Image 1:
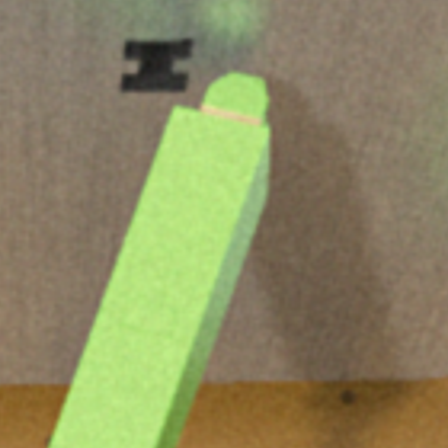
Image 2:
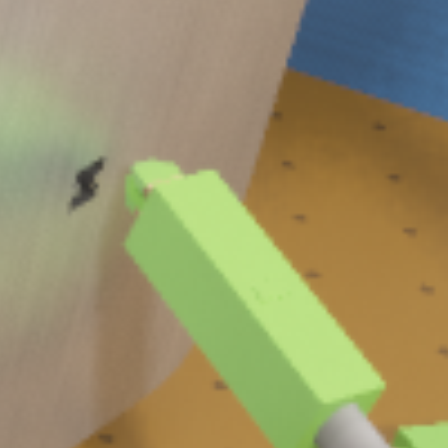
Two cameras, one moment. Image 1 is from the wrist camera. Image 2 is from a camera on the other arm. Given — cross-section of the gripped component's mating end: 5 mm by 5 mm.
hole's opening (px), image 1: (155, 66)
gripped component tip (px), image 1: (247, 85)
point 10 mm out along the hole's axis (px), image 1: (161, 159)
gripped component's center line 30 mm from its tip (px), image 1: (130, 407)
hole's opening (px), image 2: (86, 184)
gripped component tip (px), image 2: (138, 170)
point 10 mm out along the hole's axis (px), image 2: (162, 219)
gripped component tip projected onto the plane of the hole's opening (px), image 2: (123, 163)
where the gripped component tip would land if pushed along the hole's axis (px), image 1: (245, 66)

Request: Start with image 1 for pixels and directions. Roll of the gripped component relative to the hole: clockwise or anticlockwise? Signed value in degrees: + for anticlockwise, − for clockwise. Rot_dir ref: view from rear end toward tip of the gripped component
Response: 7

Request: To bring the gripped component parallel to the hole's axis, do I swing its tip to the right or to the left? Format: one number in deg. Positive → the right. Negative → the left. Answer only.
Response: -23

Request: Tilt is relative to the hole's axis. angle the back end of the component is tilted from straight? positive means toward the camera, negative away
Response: -12°

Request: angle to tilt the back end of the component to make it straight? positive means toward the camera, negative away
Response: +12°

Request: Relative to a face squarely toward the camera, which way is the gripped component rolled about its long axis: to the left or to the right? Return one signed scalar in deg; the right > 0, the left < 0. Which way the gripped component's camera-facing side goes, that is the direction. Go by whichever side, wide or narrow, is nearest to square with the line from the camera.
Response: -11

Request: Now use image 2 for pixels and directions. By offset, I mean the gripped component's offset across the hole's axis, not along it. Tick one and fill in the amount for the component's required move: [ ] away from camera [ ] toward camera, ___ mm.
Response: Toward camera, 6.6 mm

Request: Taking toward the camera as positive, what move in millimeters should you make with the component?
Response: 6.6 mm
